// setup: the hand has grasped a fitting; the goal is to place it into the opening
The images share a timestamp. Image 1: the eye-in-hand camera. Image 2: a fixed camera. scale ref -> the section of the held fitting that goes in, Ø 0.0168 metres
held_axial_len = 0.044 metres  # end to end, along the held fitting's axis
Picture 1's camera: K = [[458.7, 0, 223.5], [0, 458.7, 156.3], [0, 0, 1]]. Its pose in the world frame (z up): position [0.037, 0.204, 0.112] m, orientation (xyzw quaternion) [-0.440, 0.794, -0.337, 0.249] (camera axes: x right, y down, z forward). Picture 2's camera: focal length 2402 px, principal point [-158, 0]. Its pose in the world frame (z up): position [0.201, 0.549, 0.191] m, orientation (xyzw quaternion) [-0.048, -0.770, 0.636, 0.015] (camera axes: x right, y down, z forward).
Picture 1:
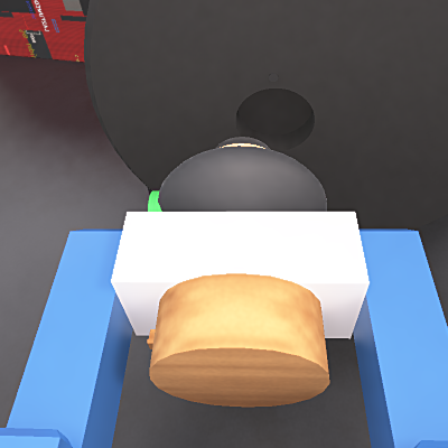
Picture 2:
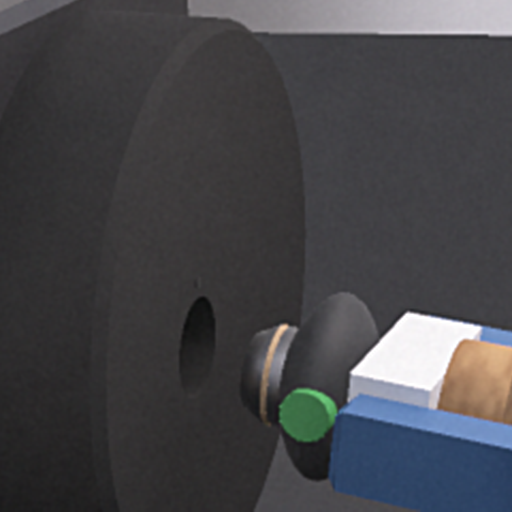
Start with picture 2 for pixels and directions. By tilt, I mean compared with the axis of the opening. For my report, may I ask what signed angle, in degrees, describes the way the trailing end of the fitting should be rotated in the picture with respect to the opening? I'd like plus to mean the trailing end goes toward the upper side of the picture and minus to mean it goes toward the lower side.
+4°
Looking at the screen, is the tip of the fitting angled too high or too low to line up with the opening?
Too high
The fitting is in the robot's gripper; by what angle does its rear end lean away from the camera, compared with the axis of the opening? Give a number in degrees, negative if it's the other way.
4
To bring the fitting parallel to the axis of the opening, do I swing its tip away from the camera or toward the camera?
Away
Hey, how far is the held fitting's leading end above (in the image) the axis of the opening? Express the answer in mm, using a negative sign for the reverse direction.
-2.6
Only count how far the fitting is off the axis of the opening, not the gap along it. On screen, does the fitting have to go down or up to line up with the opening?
Up
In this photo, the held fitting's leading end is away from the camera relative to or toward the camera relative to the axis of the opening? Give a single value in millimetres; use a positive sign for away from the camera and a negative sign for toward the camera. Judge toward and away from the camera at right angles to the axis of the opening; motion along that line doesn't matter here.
-6.2
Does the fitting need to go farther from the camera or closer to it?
Farther from the camera, by 6.2 mm.
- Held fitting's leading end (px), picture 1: [242, 158]
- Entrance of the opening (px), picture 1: [274, 121]
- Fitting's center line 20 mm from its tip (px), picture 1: [241, 239]
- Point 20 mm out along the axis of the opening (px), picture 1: [274, 183]
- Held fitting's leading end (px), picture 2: [251, 369]
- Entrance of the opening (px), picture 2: [197, 347]
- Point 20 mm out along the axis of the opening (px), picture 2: [309, 362]
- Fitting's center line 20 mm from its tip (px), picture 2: [368, 394]
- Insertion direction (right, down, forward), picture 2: [-0.87, -0.06, 0.48]
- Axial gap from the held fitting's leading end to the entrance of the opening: 12.2 mm
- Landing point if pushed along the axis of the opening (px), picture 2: [183, 360]
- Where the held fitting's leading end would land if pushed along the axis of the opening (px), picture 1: [245, 123]
